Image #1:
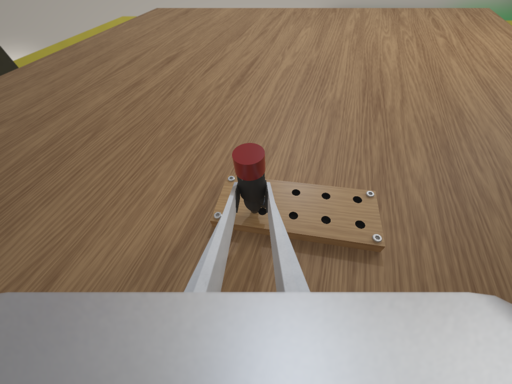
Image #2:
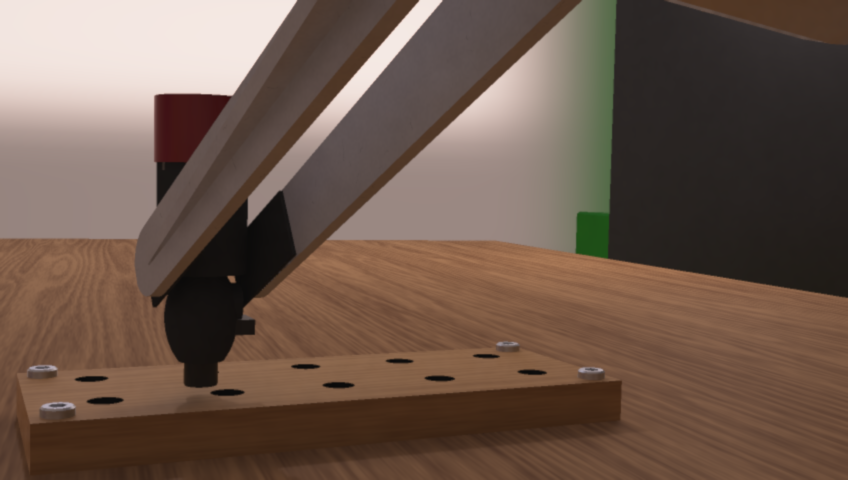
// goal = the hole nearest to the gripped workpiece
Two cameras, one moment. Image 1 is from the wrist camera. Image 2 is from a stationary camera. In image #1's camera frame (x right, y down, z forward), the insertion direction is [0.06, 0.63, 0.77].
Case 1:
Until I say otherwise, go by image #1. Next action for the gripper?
Shift the gripped workpiece 7 mm to the right. Then slide it straight in.
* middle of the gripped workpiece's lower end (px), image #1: [254, 210]
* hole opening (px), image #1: [262, 211]
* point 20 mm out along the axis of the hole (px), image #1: [261, 197]
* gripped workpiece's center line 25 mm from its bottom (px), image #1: [252, 191]
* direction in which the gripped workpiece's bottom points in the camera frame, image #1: [0.06, 0.63, 0.77]
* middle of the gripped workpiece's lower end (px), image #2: [200, 384]
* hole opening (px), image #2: [227, 392]
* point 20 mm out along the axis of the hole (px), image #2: [228, 304]
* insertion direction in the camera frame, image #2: [-0.02, 1.00, 0.06]
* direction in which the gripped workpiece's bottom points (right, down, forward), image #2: [-0.02, 1.00, 0.06]
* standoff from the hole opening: 3 mm
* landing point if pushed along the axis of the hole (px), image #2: [200, 395]
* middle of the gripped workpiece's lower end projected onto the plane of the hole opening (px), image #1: [255, 211]
